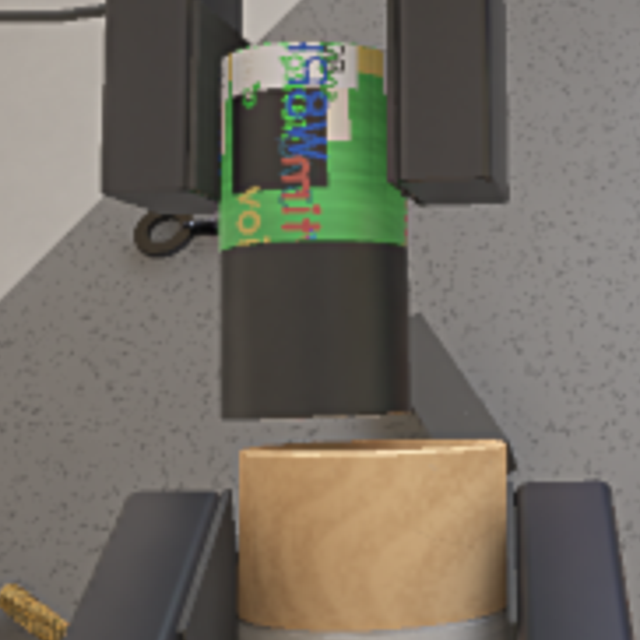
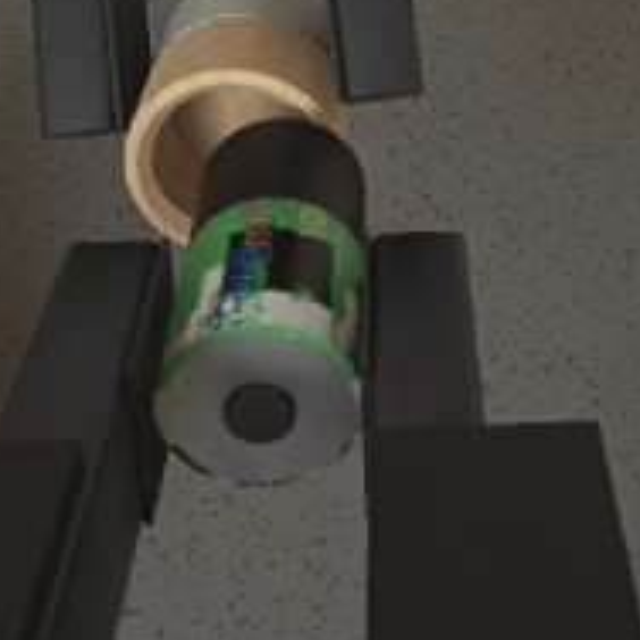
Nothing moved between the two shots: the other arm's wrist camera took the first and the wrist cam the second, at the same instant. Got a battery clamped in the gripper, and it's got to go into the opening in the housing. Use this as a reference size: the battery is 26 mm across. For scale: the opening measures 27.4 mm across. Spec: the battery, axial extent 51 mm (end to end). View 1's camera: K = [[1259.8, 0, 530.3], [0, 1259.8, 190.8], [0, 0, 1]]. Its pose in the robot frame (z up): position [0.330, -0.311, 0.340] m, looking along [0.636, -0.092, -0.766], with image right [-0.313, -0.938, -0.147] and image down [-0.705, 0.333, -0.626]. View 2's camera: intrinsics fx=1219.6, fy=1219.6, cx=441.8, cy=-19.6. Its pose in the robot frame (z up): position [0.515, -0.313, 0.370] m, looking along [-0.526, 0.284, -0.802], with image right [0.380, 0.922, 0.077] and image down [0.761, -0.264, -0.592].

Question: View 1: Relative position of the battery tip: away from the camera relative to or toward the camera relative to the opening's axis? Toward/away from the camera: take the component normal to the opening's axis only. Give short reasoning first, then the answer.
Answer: View 1: leading end at (317, 417), opening at (374, 445)
View 2: leading end at (284, 187), opening at (234, 168)
Let g be the gap along the axis, d the offset away from view 1's camera, and s the offset to the right in view 1
s ≈ -7.8 mm
In view 1 it looks 4.0 mm out along the axis: 1.0 g + 0.05 d = 4.0
In view 2 it looks 1.5 mm out along the axis: 0.54 g + 0.75 d + 0.39 s = 1.5
Solving: g = 3.8 mm, d = 3.3 mm
Answer: away
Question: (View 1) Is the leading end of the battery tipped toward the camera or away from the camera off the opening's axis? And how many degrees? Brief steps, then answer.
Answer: Leading end at (317, 417)
50 mm back along its center line: (313, 64)
If it were straight, that would be at (318, 63)
The difference has a component of 0.3 px away from the camera
At about 1.75 px/mm, that's 0.3 / 1.75 = 0.2 mm
Its back end leans asin(0.2 / 50) = 0° that way
Answer: 0°
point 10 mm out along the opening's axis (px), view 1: (374, 370)
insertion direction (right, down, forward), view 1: [0.02, 0.99, -0.15]
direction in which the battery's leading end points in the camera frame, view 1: [0.04, 0.99, -0.15]
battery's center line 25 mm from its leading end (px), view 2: (273, 283)
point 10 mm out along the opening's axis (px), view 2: (227, 202)
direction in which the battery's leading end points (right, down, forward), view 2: [-0.06, -0.39, 0.92]
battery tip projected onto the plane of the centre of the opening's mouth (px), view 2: (286, 174)
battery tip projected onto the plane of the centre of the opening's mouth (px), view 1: (317, 445)
